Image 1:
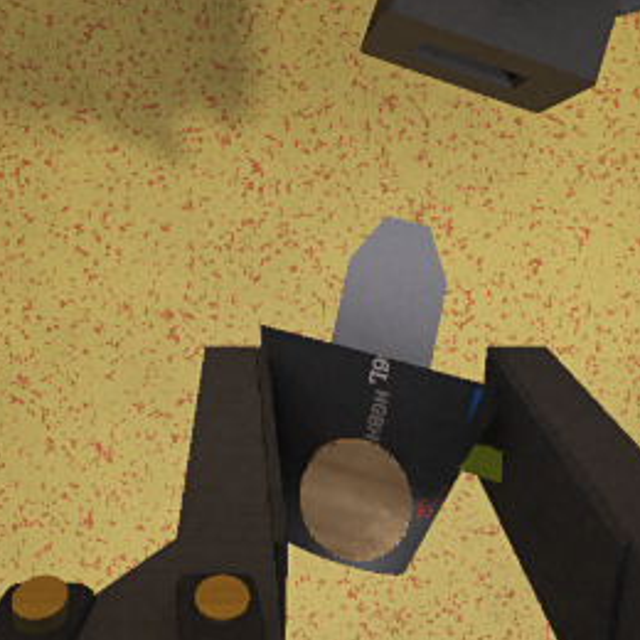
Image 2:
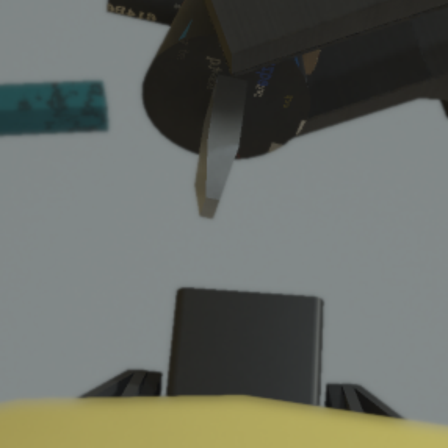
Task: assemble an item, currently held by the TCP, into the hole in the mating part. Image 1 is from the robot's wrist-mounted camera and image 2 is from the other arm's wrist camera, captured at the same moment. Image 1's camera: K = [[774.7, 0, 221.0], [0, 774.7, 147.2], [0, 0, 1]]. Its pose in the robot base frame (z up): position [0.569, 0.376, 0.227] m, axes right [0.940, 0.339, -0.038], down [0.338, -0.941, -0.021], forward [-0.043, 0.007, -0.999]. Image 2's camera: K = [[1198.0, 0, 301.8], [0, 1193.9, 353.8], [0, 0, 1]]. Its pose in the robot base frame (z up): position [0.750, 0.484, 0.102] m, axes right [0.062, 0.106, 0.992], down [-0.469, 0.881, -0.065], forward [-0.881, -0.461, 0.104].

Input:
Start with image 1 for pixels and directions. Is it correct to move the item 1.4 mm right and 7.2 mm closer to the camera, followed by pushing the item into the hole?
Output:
No. Swing the item's tail end 6 degrees left, pivoting on its leading end. Twist it 9 degrees clockwise, as seen from its tail end. Then make that move, and slide it straight in.
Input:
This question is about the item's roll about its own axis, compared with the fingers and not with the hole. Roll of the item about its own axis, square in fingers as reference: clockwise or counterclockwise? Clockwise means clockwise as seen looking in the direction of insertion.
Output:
Counterclockwise
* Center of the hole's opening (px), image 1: (467, 66)
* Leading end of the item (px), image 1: (407, 222)
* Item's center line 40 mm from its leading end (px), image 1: (349, 498)
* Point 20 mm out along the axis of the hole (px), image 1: (426, 194)
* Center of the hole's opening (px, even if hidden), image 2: (247, 343)
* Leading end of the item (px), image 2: (209, 208)
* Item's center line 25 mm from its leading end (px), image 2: (229, 77)
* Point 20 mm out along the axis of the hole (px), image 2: (254, 231)
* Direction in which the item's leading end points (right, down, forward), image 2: [-0.10, 0.92, -0.39]
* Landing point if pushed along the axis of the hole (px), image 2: (197, 339)
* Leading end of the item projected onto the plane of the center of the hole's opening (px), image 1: (453, 78)
